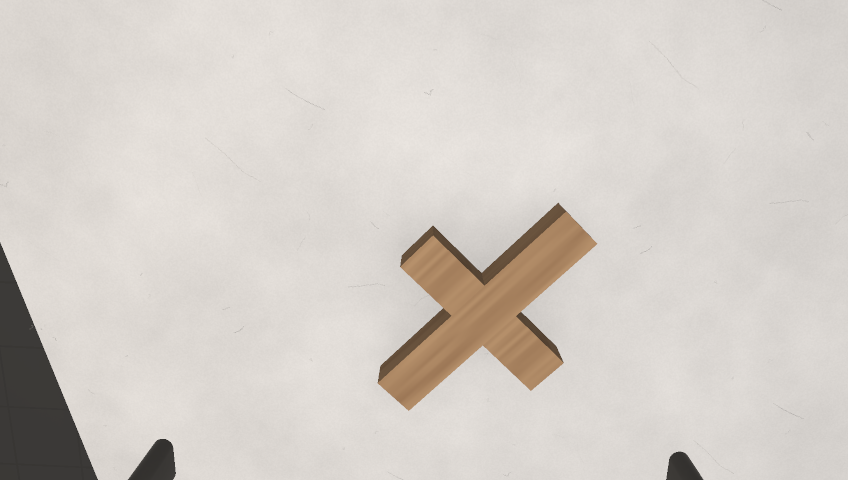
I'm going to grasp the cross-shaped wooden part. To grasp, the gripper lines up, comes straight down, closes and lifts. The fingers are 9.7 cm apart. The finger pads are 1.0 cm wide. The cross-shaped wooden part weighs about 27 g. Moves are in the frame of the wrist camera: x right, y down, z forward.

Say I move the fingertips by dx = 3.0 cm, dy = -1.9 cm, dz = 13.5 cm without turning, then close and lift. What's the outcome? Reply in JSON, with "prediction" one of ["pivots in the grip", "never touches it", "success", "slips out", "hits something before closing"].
{"prediction": "success"}

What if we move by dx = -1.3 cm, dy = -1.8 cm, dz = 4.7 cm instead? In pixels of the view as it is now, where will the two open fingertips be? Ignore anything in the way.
[197, 330] and [552, 338]
